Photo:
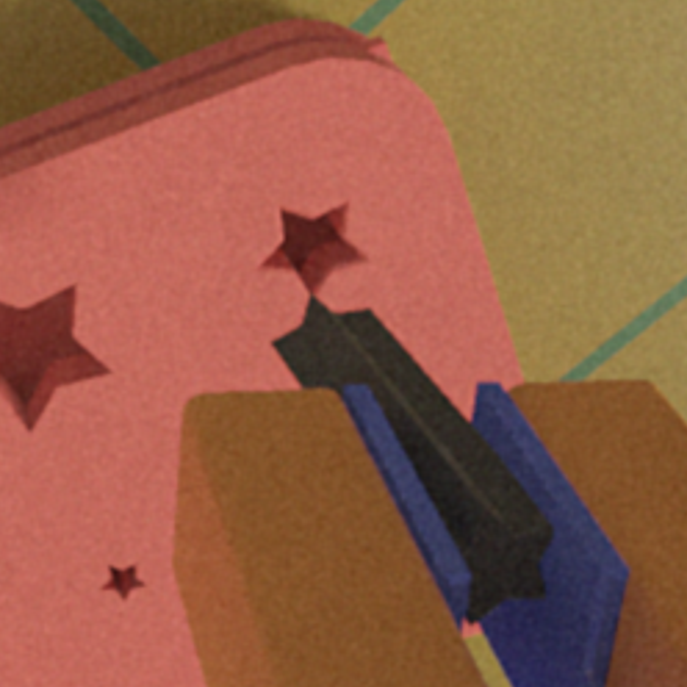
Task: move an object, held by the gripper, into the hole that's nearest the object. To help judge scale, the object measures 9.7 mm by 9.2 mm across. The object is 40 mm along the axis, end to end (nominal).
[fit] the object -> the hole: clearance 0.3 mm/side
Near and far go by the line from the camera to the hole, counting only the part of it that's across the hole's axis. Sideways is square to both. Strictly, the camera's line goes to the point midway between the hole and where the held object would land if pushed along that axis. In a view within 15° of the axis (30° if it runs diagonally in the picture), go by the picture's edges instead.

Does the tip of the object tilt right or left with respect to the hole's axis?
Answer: Left
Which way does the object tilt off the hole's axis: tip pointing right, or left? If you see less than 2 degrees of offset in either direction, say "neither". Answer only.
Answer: Left
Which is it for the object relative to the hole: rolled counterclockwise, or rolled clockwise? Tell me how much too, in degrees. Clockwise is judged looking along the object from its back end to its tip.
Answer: Clockwise, 21 degrees
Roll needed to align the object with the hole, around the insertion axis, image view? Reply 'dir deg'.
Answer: ccw 21
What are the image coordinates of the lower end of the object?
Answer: x=322, y=338
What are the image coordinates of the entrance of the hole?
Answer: x=312, y=248
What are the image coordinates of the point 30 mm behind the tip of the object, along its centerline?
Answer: x=447, y=499
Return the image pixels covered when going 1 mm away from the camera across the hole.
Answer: 8.8
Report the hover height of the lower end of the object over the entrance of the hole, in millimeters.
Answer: 19.7 mm
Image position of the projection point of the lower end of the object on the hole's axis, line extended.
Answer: x=362, y=330
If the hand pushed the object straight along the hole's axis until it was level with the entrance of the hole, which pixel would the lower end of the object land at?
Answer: x=277, y=255
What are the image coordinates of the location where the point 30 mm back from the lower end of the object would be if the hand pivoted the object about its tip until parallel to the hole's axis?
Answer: x=417, y=512
